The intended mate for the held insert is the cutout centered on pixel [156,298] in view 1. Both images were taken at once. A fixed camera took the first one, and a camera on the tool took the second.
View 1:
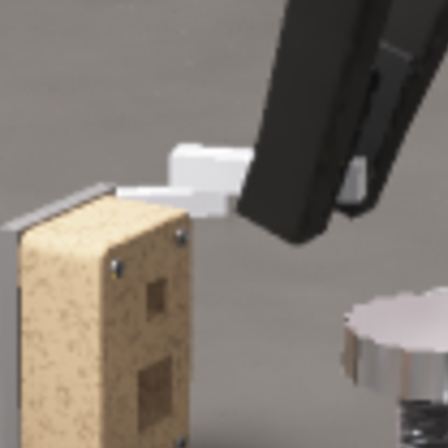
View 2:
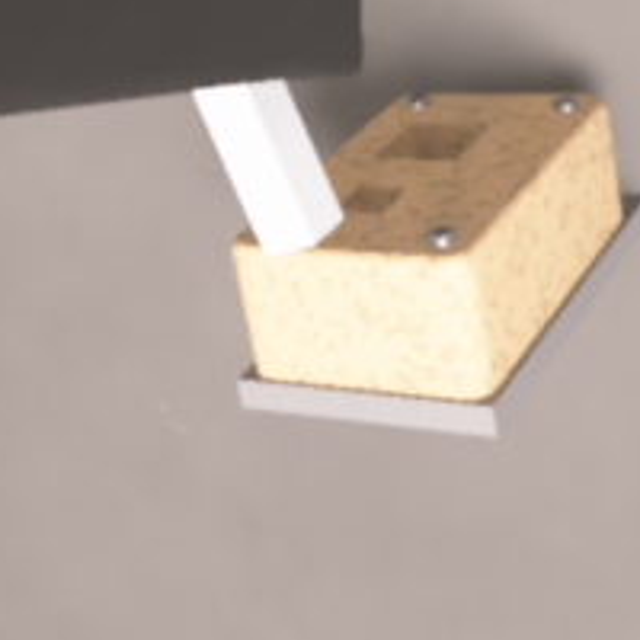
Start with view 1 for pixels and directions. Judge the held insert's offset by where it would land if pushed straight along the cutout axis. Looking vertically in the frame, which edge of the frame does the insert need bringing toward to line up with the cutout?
The bottom edge
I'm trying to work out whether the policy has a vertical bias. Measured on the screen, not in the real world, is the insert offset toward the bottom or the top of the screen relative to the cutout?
Top
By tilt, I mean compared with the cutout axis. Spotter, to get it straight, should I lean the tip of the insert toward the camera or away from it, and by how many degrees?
Away from the camera, 14°
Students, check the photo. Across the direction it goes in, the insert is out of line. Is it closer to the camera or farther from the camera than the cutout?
Closer
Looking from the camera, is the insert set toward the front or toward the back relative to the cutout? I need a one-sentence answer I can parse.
It is set toward the front.
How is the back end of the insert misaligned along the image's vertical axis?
Tilted up
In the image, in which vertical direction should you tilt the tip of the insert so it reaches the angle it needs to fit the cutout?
Up
